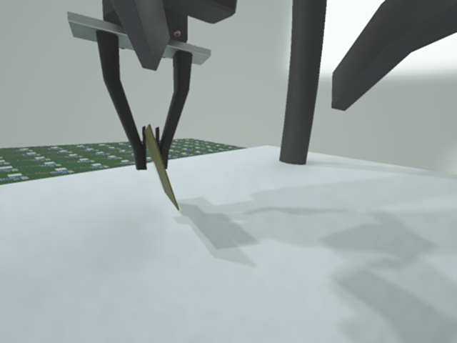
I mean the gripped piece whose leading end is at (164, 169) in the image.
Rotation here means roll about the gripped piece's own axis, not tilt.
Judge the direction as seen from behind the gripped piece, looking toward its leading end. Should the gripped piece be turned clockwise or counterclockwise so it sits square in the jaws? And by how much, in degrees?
counterclockwise, 17 degrees
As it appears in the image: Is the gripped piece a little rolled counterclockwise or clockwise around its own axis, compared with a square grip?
counterclockwise
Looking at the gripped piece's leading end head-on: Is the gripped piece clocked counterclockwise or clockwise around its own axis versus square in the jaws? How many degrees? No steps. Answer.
counterclockwise, 17 degrees
